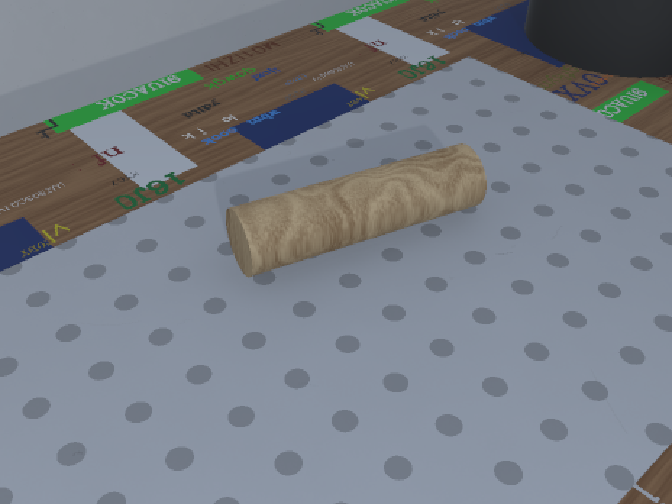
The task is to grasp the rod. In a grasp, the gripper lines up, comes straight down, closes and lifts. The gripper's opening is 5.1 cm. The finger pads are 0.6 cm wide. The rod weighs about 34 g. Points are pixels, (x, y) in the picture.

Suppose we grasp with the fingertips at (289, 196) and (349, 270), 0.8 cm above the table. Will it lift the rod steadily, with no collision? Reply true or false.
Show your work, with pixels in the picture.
Way in: clear.
The fingers overlap it by 1.9 cm from their tips.
Width at the pads: 2.6 cm
Once gripped, the pads press on it head-on.
Weight: about 34 g
Center of mass: (359, 206), 1.9 cm horizontally from the middle of where it's gripped
The pads can hold that.
Answer: true
